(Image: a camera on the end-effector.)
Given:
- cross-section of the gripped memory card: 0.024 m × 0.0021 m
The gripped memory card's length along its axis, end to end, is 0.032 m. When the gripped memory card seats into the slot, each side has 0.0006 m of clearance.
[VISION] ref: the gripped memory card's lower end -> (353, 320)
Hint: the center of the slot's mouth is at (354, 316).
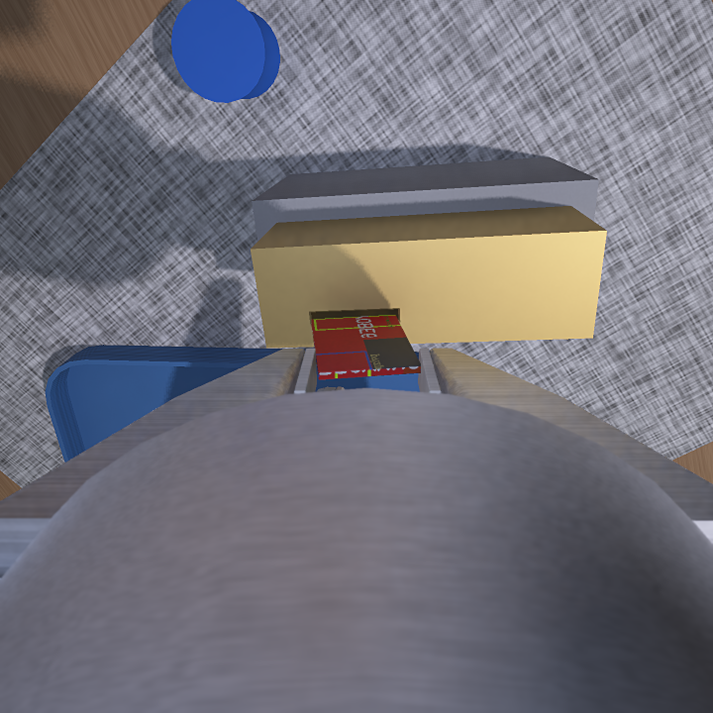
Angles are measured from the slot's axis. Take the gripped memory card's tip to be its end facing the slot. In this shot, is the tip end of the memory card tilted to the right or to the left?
It's tilted to the left.
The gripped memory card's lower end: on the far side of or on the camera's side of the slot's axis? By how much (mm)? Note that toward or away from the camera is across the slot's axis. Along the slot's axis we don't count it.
0.0 mm
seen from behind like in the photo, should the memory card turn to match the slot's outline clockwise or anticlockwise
anticlockwise
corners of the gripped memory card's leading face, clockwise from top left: (311, 319), (395, 314), (395, 321), (311, 325)
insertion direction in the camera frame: [0.09, -0.44, 0.89]
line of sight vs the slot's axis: 23°
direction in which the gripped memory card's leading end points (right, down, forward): [-0.13, -0.44, 0.89]
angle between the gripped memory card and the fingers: 9°
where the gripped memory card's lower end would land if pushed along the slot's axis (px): (354, 316)
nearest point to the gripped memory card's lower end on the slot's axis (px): (353, 320)
